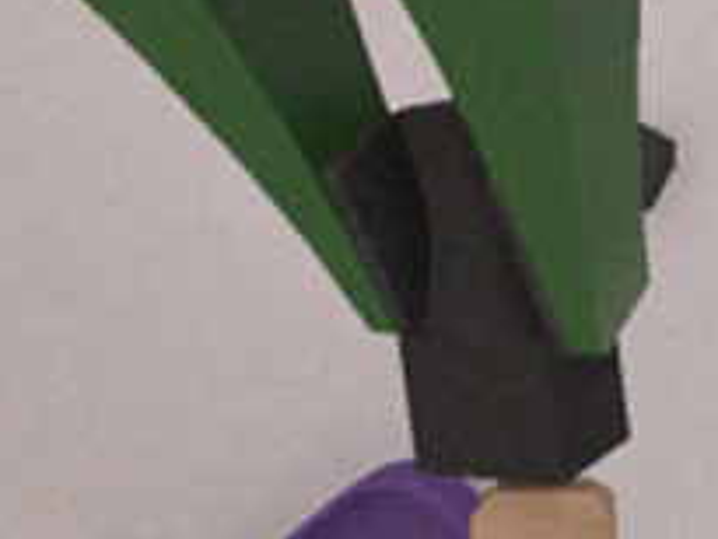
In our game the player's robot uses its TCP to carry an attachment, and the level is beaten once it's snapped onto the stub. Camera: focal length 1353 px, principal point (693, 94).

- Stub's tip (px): (545, 484)
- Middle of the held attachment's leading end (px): (524, 455)
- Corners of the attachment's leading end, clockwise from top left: (412, 474), (489, 428), (634, 437), (565, 487)
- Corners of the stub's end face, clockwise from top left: (501, 479), (594, 478), (591, 491), (495, 491)
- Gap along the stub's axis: 2.5 mm
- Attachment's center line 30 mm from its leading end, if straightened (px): (523, 156)
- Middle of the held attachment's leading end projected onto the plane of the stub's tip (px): (525, 481)
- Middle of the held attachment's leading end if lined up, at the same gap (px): (545, 459)

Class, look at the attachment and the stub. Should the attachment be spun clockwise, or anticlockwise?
anticlockwise

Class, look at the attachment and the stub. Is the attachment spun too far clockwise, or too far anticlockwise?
clockwise

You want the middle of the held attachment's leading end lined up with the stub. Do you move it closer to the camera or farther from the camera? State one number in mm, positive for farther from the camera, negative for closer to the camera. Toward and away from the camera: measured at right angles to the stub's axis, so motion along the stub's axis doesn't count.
-1.5

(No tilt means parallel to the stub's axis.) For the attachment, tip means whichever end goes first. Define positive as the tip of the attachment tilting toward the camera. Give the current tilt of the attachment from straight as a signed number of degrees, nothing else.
-3.8

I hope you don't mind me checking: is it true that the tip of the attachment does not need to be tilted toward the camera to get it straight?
No

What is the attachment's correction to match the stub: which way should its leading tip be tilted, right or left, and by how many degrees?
Left, 7.2 degrees

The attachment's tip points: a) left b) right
b

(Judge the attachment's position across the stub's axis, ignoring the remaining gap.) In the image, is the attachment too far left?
Yes

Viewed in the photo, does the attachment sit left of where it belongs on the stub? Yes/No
Yes
